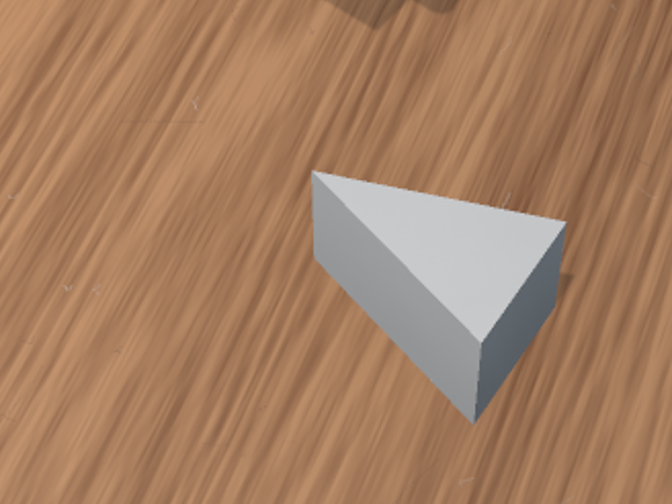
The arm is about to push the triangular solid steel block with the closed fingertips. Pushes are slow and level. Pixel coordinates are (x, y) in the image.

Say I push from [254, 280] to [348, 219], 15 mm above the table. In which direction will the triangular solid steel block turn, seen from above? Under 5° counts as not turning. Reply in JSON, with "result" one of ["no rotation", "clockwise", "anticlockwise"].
{"result": "clockwise"}
